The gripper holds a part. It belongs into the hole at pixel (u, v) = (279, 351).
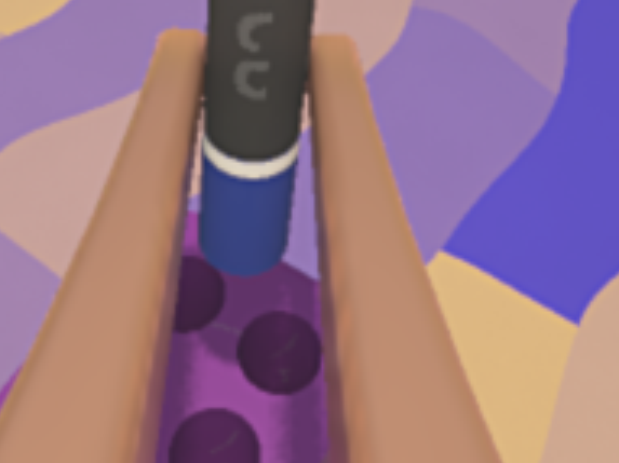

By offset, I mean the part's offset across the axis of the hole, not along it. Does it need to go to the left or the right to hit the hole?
right

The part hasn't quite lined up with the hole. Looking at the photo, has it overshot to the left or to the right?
It has overshot to the left.

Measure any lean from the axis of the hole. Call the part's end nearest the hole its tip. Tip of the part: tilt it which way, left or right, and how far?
2° to the right

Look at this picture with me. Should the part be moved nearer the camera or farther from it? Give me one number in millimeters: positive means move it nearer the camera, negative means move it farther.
-2 mm

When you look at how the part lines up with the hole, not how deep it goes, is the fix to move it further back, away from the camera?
Yes

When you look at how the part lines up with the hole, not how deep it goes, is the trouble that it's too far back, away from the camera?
No

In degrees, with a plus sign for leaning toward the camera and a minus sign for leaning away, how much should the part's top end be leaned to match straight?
+5°

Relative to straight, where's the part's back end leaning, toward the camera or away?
It's leaning away from the camera.

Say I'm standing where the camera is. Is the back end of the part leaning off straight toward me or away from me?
Away
